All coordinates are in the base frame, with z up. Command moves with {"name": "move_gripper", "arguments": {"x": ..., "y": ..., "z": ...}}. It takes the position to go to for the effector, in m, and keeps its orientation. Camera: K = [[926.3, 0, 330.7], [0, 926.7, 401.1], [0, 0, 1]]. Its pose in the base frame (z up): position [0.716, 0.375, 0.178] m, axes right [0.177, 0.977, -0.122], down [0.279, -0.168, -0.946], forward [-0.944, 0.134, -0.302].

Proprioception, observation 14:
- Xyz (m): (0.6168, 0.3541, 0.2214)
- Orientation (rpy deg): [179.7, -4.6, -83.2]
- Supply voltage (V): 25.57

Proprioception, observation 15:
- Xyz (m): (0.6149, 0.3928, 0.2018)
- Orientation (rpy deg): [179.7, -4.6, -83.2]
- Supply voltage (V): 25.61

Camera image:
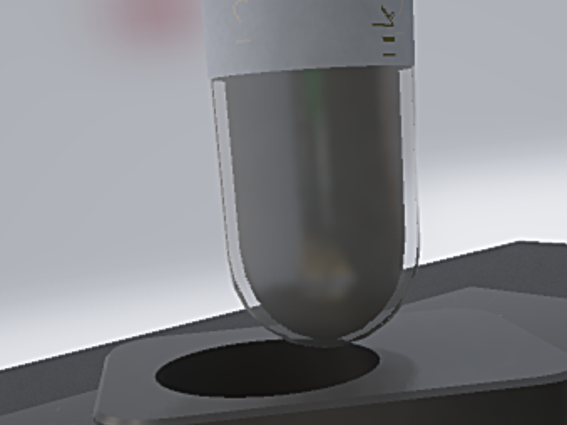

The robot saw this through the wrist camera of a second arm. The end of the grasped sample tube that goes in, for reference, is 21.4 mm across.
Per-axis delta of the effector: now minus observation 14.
(-0.0019, 0.0387, -0.0196)
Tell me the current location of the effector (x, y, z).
(0.6149, 0.3928, 0.2018)
